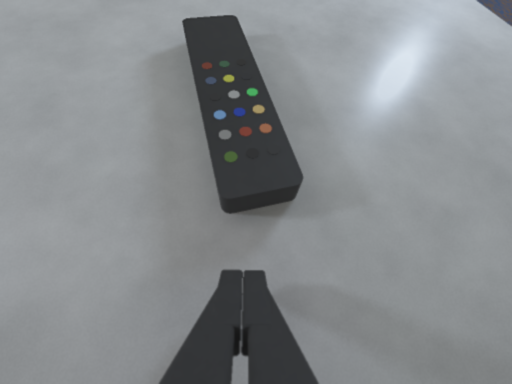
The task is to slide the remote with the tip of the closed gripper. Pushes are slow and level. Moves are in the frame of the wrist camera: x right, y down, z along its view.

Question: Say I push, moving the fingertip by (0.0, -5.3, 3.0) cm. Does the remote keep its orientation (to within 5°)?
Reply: Yes.
